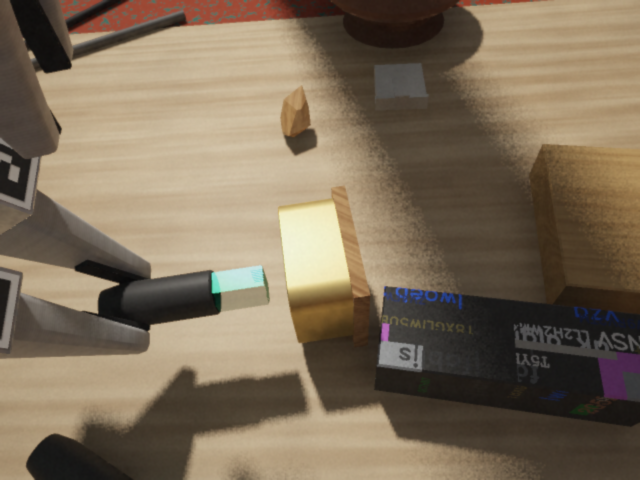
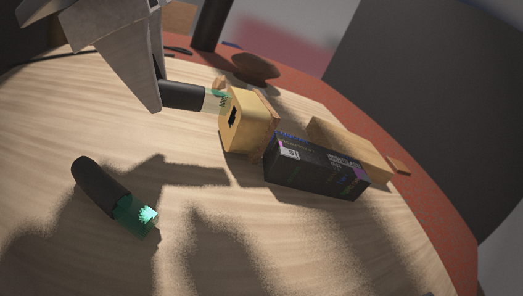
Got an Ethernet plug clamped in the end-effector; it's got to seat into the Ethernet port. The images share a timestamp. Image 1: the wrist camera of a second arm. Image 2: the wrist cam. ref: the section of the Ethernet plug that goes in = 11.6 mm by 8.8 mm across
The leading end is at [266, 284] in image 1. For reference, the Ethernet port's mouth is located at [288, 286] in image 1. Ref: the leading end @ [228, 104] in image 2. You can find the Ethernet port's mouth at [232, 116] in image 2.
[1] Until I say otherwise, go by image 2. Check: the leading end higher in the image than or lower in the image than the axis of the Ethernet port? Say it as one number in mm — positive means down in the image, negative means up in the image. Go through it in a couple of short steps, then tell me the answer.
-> Leading end at [228, 104], Ethernet port at [232, 116]
Gap along the axis ≈ 5.9 mm
Pushed straight in, it lands at [238, 106]
Its miss has a component of 11.3 px up in the image
Scale that way ≈ 1.7 px/mm
Offset = 11.3 / 1.7 = 6.6 mm
Answer: -6.6
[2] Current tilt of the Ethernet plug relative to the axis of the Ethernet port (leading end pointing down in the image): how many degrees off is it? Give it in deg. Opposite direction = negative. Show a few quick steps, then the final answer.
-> Leading end at [228, 104]
30 mm back along its center line: [174, 94]
If it were straight, that would be at [174, 95]
The difference has a component of 0.1 px up in the image
At about 1.93 px/mm, that's 0.1 / 1.93 = 0.1 mm
Its rear end leans asin(0.1 / 30) = 0° that way
Answer: 0
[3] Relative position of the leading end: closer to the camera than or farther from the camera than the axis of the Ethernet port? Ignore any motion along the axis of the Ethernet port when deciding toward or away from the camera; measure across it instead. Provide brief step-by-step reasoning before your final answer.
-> Image 2: leading end at [228, 104], Ethernet port at [232, 116]
Image 1: leading end at [266, 284], Ethernet port at [288, 286]
Let g be the gap along the axis, d the offset away from image 2's camera, and s the offset downward in image 2
s ≈ -6.6 mm
In image 2 it looks 3.3 mm out along the axis: 0.95 g + 0.32 d + 0.01 s = 3.3
In image 1 it looks -1.7 mm across the axis (down is positive): -0.56 d + 0.83 s = -1.7
Solving: g = 5.8 mm, d = -6.7 mm
Answer: Closer
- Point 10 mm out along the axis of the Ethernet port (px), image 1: [257, 291]
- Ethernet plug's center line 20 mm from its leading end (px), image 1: [199, 294]
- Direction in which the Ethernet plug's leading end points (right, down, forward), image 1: [0.99, -0.15, 0.03]
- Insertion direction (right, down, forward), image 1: [0.99, -0.15, 0.03]
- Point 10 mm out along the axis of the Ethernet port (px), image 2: [216, 113]
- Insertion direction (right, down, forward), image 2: [0.88, 0.10, 0.47]
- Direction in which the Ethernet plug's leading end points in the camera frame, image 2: [0.87, 0.10, 0.47]
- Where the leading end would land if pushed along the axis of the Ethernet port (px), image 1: [286, 281]
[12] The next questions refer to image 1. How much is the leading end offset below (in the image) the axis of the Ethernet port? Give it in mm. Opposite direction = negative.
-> -1.8
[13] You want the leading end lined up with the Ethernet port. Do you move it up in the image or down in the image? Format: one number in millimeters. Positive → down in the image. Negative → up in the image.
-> +1.8
